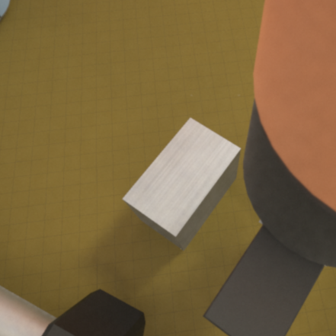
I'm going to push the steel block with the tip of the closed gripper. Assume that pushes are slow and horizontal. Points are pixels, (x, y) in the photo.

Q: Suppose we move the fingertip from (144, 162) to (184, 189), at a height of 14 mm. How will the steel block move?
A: It slides along with almost no turn.
